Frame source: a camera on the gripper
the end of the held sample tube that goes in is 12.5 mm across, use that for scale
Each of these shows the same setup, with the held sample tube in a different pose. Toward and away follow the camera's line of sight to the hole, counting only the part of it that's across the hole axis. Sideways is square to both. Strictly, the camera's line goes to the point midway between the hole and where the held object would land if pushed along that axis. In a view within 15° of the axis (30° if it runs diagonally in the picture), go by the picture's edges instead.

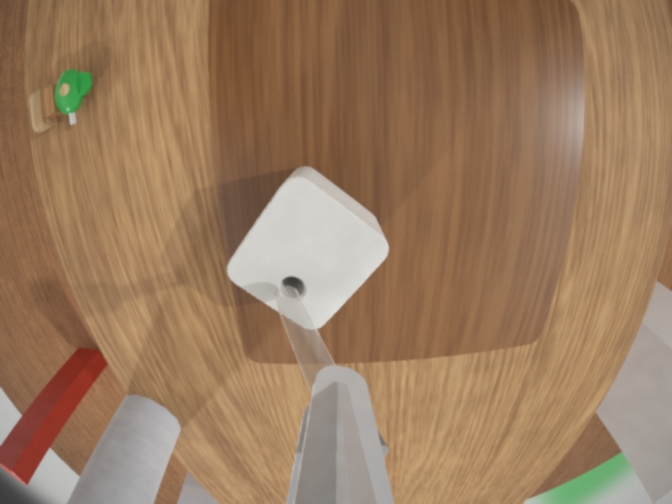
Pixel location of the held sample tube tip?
(285, 295)

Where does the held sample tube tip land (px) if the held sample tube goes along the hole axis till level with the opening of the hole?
(287, 287)

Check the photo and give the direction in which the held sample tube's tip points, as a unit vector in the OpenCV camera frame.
[-0.36, -0.39, 0.85]

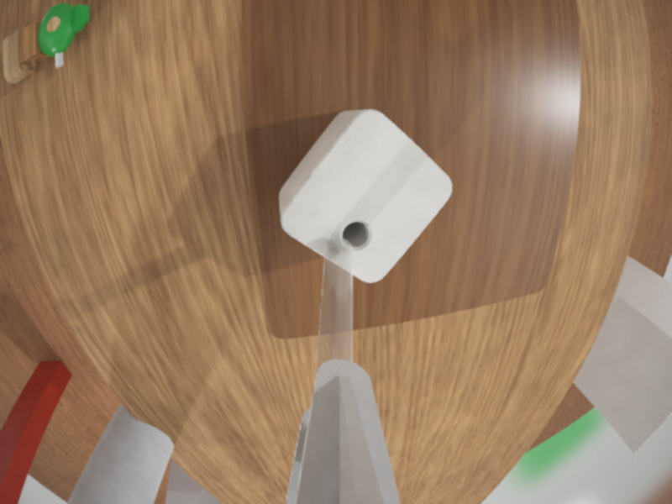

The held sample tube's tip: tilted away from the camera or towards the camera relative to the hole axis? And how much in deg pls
towards, 10.1°

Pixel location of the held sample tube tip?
(338, 246)

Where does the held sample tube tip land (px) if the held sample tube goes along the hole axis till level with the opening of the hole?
(337, 244)

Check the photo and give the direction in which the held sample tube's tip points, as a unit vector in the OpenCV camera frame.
[0.03, -0.68, 0.73]
